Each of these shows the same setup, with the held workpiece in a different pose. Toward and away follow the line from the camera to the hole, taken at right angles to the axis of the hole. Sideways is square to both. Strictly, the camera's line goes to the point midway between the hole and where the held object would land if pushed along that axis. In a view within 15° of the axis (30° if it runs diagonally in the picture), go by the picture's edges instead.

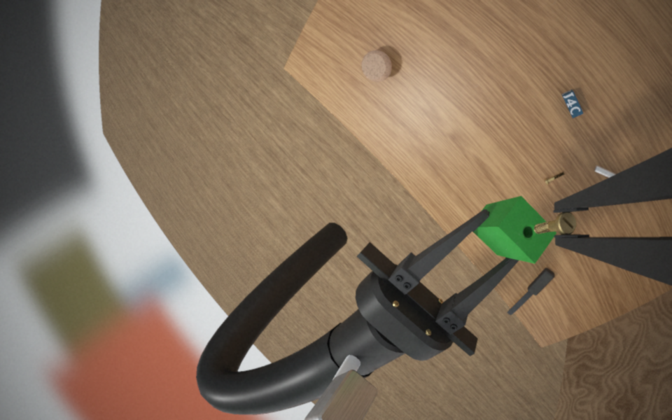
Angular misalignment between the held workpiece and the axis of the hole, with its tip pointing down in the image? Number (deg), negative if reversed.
4

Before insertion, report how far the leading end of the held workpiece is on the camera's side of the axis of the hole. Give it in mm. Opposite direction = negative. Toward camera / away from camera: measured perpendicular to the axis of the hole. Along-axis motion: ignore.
1

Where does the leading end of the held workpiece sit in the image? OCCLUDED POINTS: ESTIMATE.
(538, 228)

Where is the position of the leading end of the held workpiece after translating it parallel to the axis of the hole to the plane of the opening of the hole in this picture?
(528, 229)

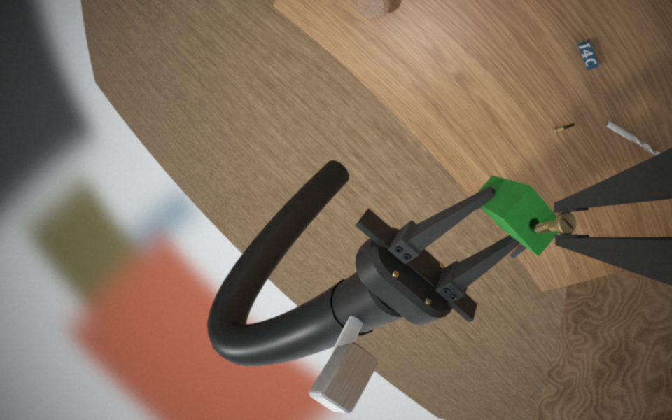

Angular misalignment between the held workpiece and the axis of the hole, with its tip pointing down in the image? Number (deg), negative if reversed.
14

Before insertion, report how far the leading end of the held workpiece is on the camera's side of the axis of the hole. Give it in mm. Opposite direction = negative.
-2

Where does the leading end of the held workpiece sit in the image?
(538, 228)

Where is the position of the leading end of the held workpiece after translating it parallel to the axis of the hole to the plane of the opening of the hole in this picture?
(537, 227)

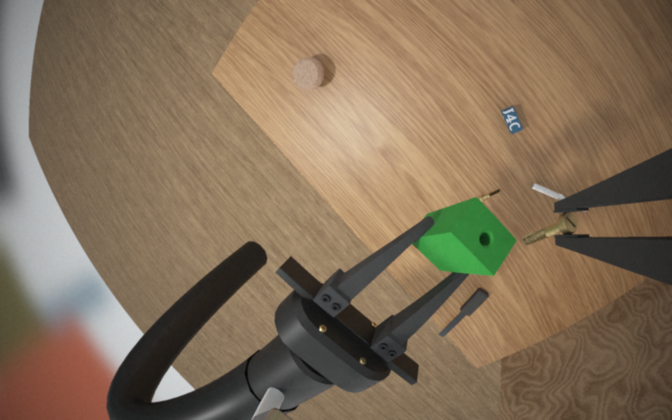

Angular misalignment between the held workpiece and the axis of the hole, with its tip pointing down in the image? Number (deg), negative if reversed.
10

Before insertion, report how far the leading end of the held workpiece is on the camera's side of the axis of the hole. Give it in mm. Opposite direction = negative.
-24

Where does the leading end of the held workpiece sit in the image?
(526, 240)

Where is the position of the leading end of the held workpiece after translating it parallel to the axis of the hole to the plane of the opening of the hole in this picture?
(525, 240)

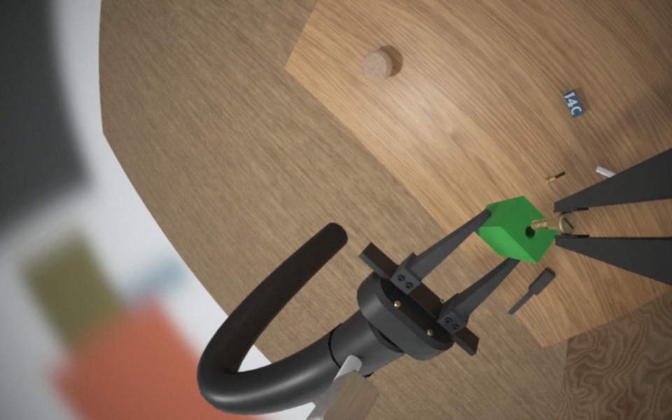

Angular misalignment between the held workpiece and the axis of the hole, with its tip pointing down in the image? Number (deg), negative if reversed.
0

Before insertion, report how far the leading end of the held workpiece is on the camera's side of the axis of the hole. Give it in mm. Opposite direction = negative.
4

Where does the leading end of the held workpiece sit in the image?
(534, 224)

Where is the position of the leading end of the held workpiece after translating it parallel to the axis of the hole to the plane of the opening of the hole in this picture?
(525, 225)

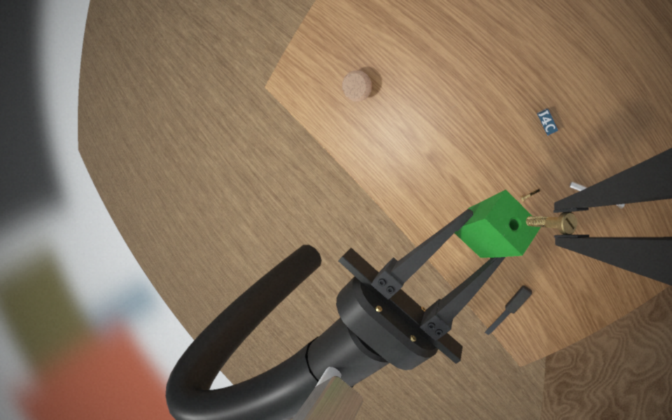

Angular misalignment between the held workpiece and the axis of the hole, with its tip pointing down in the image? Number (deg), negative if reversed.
-9

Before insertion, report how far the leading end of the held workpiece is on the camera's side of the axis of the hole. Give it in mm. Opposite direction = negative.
1

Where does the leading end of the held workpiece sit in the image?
(529, 221)

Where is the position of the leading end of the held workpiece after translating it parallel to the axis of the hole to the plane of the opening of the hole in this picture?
(514, 225)

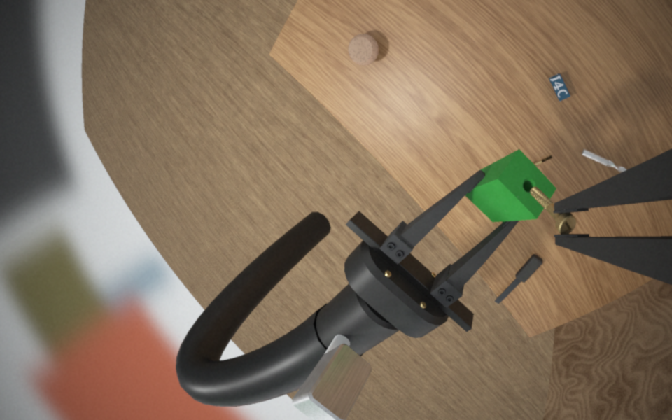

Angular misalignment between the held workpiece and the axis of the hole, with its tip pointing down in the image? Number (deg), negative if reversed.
-33

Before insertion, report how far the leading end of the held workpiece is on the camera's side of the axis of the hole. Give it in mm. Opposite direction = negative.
3

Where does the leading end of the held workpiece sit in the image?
(534, 190)

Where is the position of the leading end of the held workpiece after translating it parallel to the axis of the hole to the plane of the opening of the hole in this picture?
(525, 192)
